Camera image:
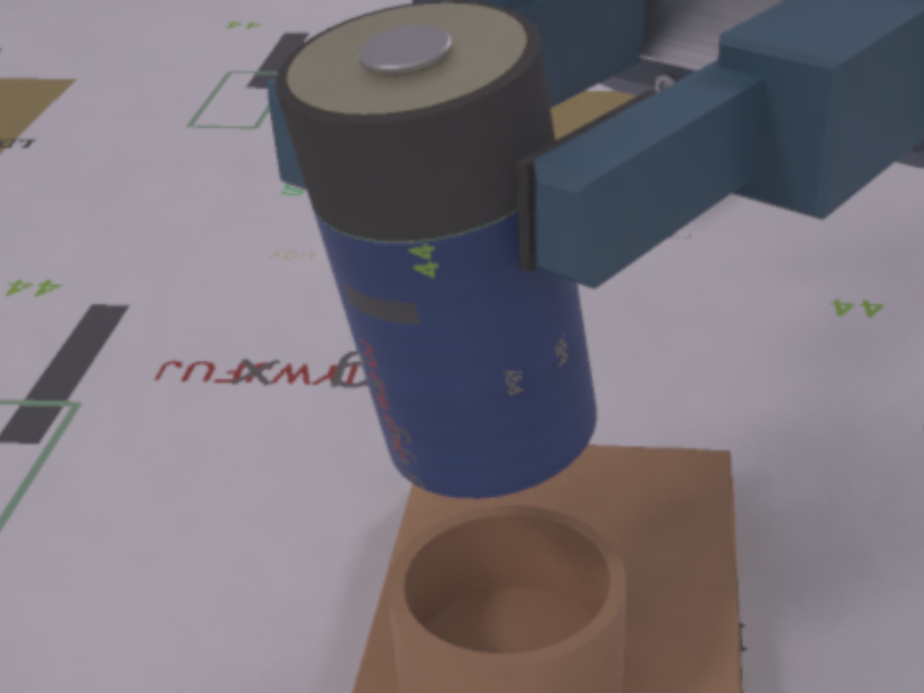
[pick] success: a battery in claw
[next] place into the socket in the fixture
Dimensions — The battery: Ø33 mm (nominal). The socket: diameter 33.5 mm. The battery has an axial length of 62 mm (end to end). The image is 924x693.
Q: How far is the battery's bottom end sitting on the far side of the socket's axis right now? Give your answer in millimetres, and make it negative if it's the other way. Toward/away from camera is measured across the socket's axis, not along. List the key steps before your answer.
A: Leading end at (492, 426), socket at (507, 579)
Gap along the axis ≈ 25.2 mm
Pushed straight in, it lands at (498, 549)
Its miss has a component of 31.1 px to the far side
Scale that way ≈ 4.0 px/mm
Offset = 31.1 / 4.0 = 7.8 mm
So: 7.8
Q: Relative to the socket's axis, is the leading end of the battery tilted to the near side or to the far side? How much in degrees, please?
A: 5° to the far side
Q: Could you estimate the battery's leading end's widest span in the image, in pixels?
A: 212
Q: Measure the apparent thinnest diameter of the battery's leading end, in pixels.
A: 135
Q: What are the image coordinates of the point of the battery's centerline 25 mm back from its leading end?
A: (462, 294)
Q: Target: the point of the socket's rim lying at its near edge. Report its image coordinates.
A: (511, 653)
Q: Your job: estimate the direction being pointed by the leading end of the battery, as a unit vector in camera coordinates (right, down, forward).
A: [0.12, 0.73, 0.68]
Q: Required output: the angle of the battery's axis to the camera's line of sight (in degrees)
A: 50
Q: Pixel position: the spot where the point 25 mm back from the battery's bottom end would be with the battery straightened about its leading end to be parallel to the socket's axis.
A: (485, 283)
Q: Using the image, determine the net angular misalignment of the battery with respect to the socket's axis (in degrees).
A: 10
